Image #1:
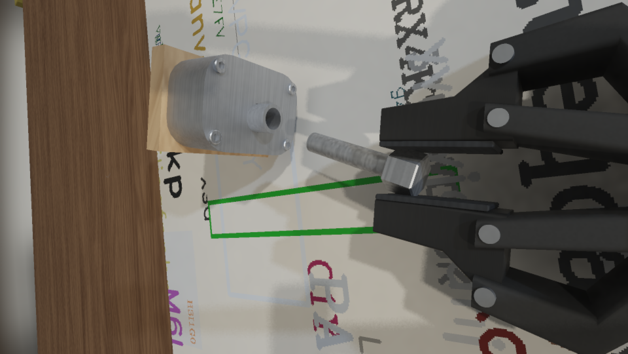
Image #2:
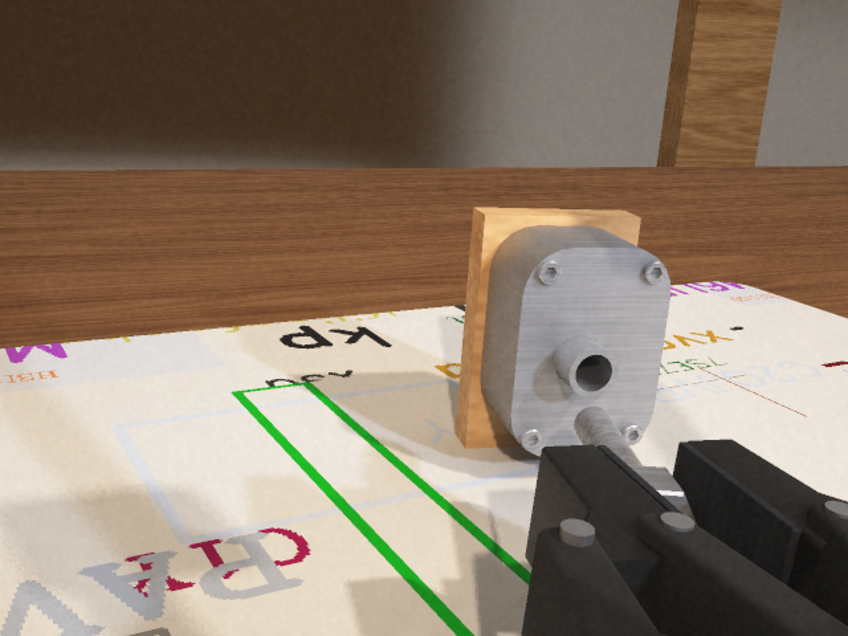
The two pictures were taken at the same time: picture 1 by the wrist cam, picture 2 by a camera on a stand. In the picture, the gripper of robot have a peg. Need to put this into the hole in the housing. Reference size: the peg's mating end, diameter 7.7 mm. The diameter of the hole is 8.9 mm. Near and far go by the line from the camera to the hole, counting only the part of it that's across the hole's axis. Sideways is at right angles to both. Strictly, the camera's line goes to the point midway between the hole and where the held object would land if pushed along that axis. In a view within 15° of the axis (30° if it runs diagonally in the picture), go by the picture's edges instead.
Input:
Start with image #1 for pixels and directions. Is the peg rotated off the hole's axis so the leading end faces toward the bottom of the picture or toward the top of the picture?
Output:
up
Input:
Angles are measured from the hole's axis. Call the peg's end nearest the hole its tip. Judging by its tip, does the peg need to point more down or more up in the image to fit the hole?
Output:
down
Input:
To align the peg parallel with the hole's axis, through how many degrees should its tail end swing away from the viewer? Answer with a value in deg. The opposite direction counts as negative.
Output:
2
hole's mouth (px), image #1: (273, 118)
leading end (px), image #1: (312, 142)
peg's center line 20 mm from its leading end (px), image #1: (355, 156)
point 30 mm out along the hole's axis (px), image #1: (334, 121)
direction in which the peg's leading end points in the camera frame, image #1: [-0.76, -0.31, 0.58]
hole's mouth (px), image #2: (593, 373)
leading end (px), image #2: (592, 423)
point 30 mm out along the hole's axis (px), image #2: (656, 426)
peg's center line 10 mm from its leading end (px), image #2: (604, 443)
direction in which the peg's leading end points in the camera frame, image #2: [-0.08, -0.28, 0.96]
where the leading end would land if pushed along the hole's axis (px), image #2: (559, 391)
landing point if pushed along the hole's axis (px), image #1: (278, 139)
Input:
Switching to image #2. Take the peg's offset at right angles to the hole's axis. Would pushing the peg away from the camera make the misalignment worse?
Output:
No
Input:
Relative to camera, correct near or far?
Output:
Far
